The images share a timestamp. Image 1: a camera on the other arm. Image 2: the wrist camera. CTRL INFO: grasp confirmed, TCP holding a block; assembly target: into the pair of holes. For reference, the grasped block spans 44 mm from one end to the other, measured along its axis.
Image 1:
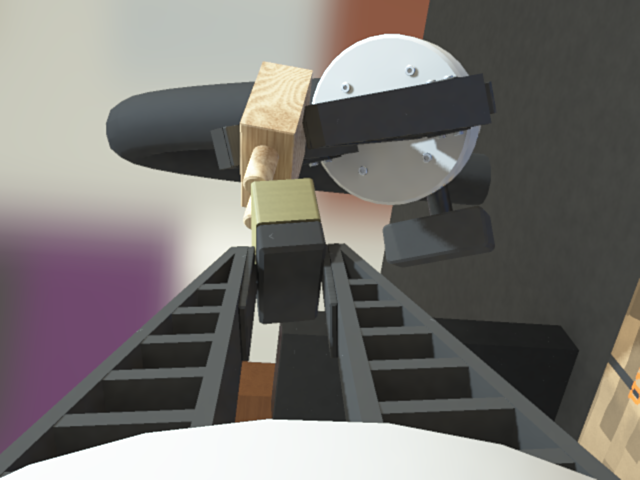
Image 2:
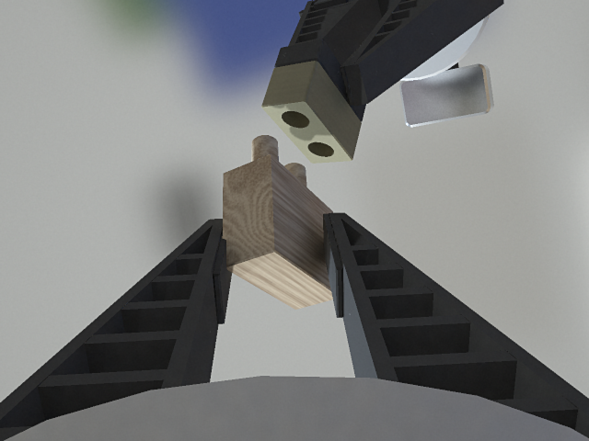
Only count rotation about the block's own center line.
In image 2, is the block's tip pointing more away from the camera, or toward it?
away

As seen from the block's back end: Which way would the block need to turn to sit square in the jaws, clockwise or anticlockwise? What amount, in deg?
30.0° clockwise

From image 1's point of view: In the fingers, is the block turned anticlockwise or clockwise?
clockwise

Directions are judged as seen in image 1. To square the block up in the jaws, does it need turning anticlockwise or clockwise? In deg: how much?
30.0° anticlockwise

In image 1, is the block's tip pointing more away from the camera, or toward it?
toward

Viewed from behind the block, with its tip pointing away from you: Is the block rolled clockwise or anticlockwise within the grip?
anticlockwise
